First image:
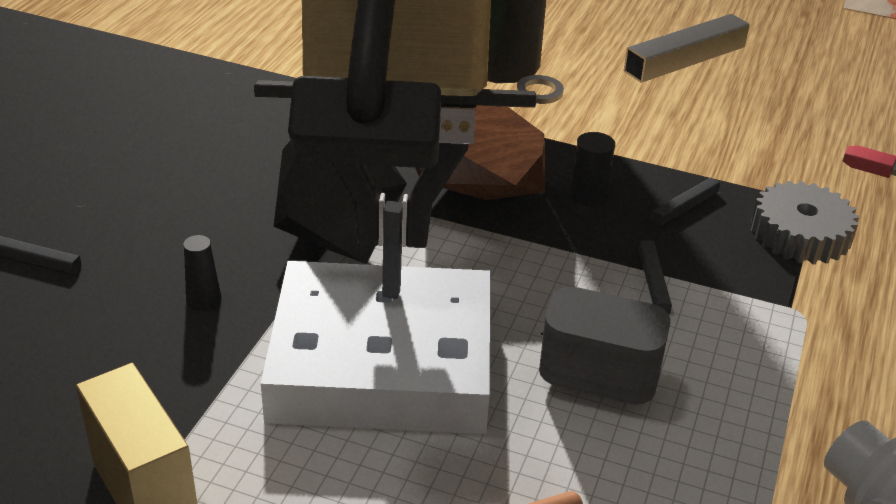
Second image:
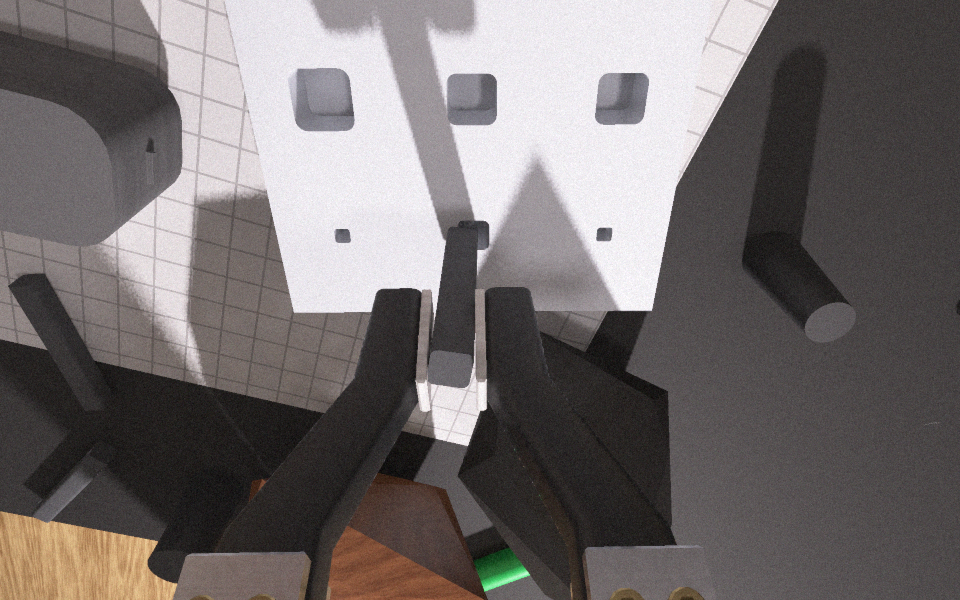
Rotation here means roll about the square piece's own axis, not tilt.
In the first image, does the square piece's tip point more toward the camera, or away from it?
Away
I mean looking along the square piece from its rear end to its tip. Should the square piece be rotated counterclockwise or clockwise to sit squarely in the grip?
Counterclockwise
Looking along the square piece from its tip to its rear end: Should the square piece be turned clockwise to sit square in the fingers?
Yes
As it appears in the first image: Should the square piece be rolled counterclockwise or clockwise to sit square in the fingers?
Counterclockwise
